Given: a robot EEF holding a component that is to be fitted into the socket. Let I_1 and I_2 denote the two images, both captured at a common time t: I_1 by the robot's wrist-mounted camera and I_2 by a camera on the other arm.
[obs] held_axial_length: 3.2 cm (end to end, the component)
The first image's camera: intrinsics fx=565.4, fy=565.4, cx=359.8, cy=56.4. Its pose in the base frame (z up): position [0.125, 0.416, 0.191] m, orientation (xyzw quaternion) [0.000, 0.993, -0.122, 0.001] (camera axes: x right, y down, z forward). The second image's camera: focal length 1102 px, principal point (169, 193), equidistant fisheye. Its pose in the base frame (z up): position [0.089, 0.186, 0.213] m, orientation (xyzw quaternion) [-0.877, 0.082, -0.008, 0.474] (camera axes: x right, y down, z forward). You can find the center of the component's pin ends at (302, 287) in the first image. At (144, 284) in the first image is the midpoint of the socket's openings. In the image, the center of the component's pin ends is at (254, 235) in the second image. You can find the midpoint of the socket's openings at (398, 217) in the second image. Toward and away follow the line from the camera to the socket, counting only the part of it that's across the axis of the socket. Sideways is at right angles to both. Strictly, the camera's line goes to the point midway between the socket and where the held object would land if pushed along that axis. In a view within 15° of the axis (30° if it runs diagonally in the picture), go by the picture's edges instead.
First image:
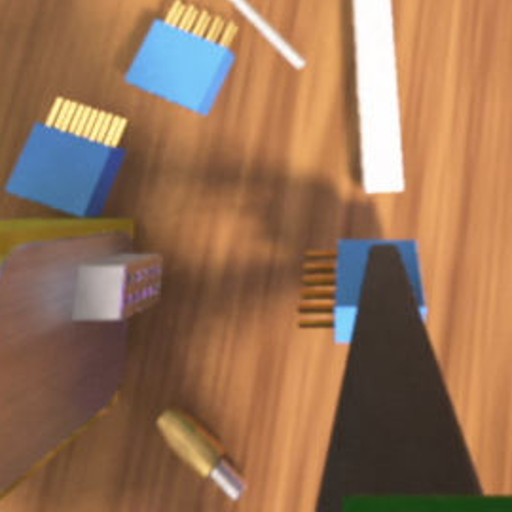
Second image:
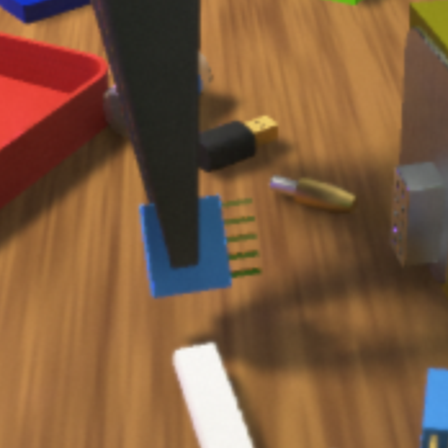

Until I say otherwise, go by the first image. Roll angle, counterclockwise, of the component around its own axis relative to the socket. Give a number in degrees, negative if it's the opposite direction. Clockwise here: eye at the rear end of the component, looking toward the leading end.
33
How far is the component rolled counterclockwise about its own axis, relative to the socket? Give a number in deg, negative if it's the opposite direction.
33
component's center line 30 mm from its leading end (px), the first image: (412, 287)
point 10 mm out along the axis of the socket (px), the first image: (180, 284)
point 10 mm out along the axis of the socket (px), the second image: (366, 222)
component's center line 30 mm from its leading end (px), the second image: (152, 250)
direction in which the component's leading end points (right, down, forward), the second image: [0.99, -0.14, 0.09]
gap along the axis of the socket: 44 mm
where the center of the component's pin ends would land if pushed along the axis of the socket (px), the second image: (397, 214)
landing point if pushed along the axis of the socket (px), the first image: (142, 287)
